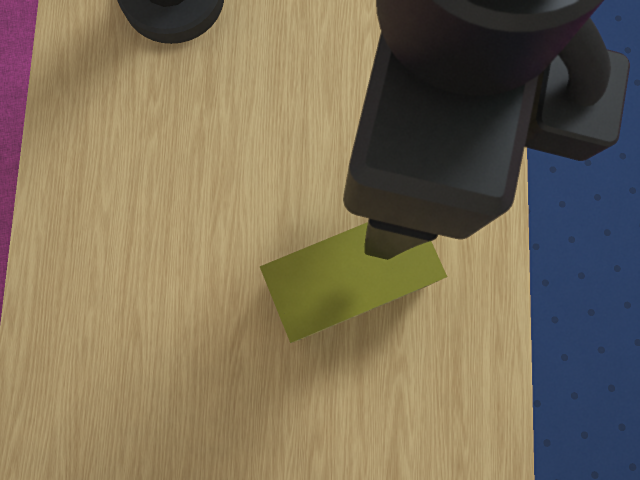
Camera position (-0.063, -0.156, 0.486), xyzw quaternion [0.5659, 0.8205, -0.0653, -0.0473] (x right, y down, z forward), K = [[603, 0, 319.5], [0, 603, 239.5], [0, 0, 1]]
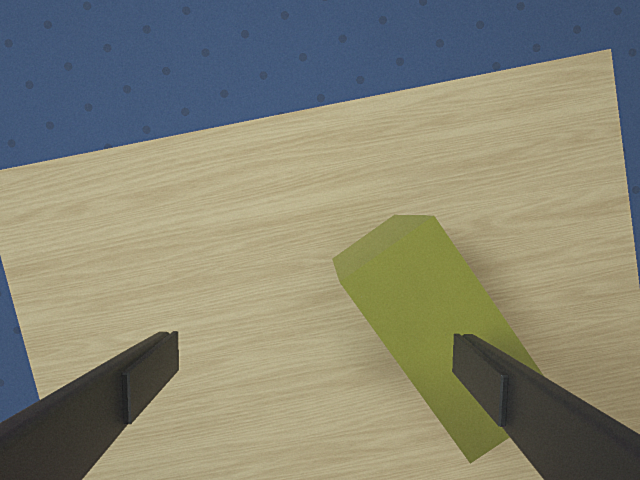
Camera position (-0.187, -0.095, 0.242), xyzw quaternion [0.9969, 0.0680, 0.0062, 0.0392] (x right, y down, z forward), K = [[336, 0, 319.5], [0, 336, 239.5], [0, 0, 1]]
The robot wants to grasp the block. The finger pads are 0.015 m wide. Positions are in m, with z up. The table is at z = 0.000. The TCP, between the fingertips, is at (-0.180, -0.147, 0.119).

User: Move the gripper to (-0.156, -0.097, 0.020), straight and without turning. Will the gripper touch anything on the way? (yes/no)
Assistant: yes

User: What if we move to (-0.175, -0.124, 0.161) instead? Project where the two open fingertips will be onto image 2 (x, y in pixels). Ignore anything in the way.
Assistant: (140, 333) and (552, 336)

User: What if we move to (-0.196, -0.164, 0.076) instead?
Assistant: (178, 344) and (381, 345)

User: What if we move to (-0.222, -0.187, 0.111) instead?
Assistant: (74, 424) and (327, 425)

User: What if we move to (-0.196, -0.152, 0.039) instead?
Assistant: (207, 302) and (373, 303)

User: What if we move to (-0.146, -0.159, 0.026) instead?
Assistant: (287, 317) and (443, 318)

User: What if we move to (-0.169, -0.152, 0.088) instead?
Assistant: (229, 337) and (447, 338)
